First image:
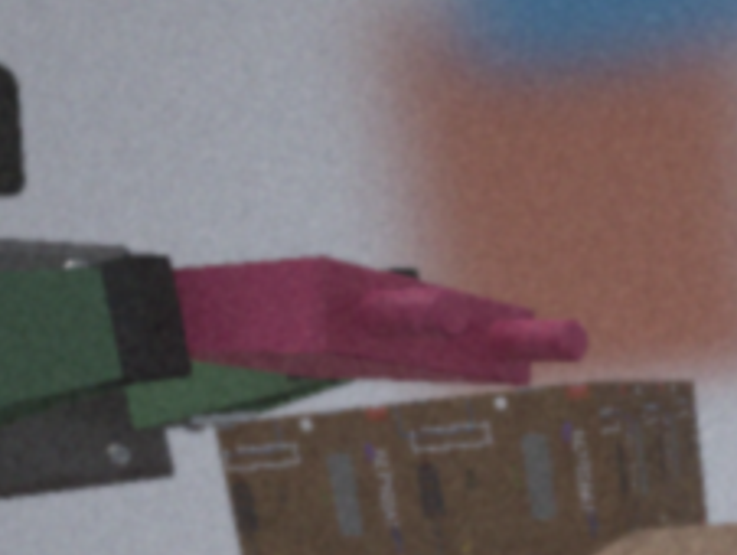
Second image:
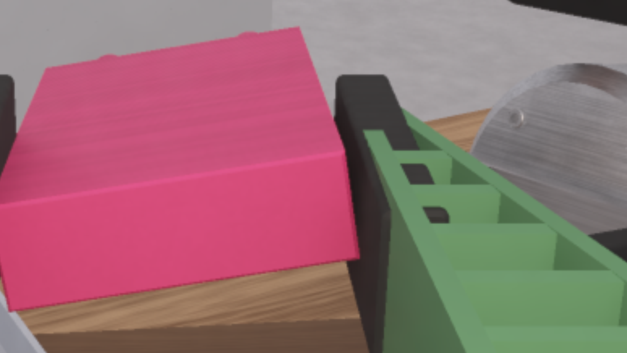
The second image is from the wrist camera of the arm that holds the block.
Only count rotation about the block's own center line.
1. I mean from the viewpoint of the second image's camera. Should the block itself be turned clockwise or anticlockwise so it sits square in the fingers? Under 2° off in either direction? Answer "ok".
clockwise
